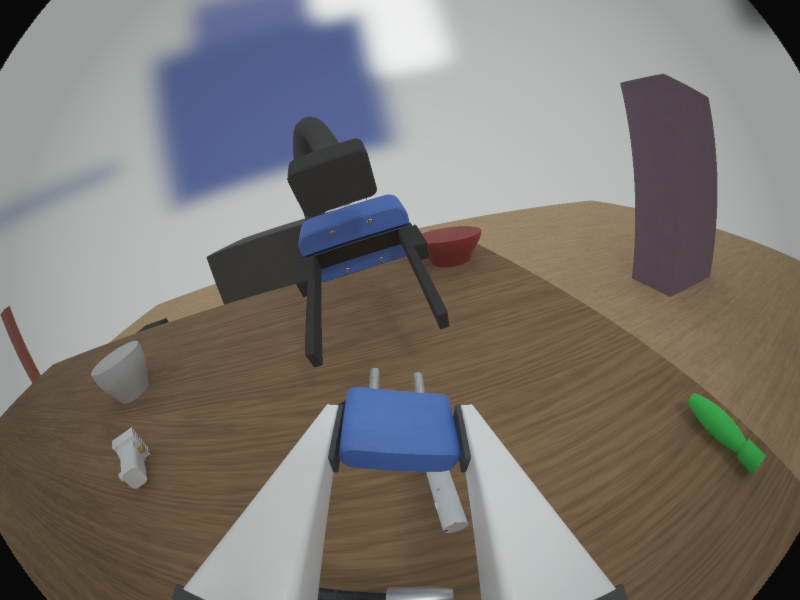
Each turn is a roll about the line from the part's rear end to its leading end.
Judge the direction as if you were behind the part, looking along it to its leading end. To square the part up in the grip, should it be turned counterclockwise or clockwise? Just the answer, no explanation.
counterclockwise

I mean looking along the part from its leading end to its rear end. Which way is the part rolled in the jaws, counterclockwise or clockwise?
counterclockwise
